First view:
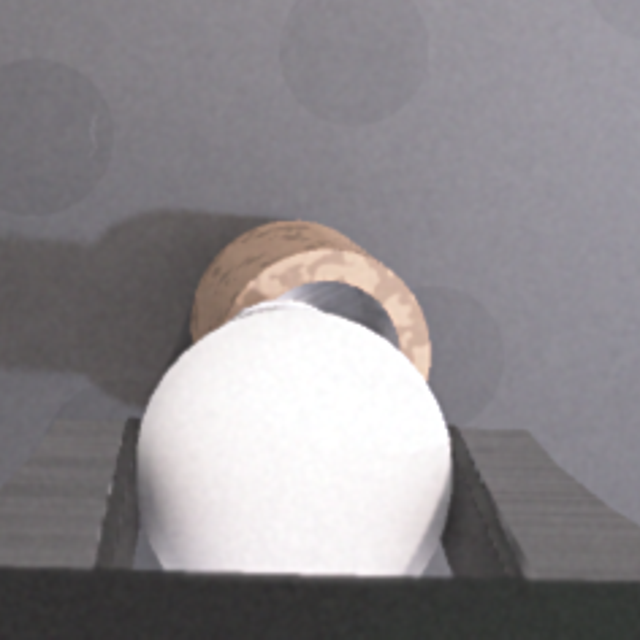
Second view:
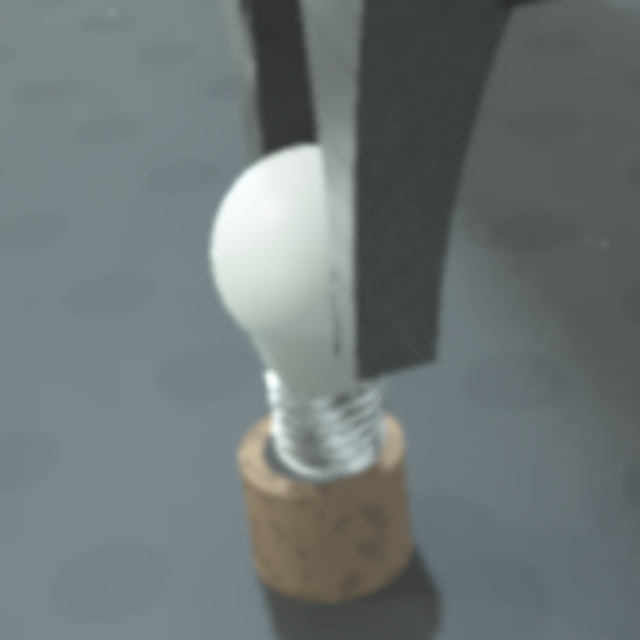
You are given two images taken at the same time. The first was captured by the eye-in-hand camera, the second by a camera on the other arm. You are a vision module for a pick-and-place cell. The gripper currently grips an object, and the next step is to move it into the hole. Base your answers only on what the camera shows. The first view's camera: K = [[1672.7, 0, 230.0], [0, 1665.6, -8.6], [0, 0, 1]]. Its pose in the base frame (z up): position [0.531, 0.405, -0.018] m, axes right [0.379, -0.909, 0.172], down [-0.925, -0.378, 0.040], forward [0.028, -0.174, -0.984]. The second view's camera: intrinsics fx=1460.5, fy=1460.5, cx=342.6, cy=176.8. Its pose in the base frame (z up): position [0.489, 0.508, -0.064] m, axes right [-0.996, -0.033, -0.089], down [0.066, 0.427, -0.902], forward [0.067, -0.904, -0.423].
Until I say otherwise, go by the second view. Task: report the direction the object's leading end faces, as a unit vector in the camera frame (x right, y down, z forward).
[0.04, 0.82, 0.57]
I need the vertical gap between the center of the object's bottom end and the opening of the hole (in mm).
4
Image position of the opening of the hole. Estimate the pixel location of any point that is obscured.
(321, 446)
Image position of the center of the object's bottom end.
(330, 440)
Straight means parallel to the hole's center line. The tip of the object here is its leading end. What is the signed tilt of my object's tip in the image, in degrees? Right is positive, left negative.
-2°
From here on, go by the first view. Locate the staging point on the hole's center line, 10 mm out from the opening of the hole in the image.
(349, 386)
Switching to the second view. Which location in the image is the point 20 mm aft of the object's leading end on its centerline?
(323, 315)
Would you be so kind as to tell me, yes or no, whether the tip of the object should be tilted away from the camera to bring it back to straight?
No
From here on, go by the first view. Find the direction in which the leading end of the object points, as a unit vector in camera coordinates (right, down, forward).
[0.00, -0.03, 1.00]
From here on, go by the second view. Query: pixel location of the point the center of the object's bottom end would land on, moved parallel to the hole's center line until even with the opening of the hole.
(333, 468)
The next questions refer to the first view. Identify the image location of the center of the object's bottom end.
(281, 370)
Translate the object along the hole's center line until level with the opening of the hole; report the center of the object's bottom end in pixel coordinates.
(272, 359)
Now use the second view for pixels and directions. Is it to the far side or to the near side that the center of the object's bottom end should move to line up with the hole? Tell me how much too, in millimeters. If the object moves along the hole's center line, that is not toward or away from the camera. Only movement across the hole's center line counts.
5 mm to the far side
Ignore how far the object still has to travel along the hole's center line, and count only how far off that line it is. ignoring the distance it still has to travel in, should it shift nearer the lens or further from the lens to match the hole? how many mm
further from the lens, 5 mm
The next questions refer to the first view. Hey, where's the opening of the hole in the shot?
(324, 358)
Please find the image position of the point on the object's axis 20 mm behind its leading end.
(288, 434)
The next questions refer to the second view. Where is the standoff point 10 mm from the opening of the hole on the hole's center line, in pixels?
(313, 380)
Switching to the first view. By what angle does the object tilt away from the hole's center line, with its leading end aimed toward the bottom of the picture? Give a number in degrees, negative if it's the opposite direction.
1
